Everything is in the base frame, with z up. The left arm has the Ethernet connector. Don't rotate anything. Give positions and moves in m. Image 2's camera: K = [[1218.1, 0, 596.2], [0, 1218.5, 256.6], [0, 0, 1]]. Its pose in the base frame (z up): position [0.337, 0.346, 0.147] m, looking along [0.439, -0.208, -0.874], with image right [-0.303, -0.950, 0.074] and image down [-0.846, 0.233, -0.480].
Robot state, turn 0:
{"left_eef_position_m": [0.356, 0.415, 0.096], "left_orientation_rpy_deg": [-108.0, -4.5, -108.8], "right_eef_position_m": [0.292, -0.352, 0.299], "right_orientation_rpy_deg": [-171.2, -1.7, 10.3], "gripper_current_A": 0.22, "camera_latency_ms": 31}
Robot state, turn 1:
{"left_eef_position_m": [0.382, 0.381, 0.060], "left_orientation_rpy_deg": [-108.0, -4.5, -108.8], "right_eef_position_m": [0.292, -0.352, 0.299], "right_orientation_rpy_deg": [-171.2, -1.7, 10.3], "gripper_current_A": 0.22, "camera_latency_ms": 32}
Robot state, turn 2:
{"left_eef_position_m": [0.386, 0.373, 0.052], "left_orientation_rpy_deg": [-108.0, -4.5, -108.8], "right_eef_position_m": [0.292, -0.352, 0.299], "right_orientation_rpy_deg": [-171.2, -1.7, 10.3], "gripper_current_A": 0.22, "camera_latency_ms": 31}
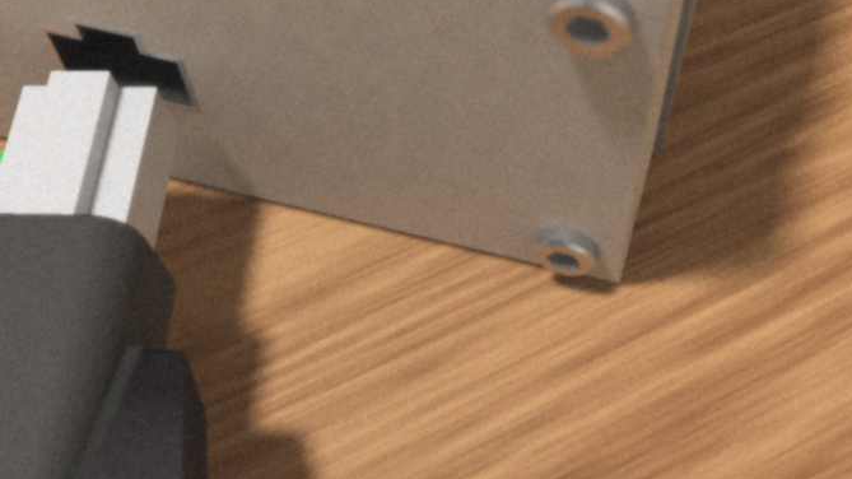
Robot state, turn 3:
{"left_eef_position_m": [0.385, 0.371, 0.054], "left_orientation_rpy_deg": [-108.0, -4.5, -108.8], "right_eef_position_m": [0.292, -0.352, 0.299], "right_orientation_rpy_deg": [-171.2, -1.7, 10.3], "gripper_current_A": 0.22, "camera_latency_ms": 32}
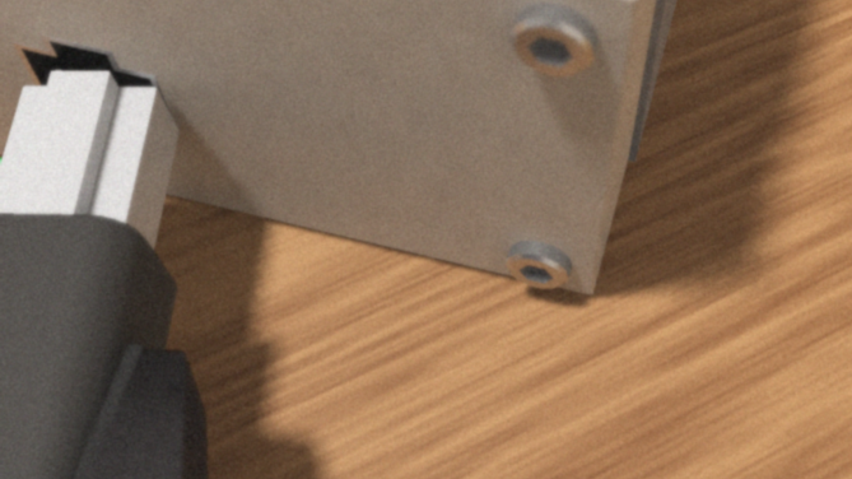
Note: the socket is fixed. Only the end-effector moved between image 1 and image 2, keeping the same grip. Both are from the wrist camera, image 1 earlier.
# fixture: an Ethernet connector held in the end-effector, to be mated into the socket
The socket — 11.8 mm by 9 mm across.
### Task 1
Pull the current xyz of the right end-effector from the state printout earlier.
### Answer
[0.292, -0.352, 0.299]
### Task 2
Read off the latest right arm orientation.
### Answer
[-171.2, -1.7, 10.3]
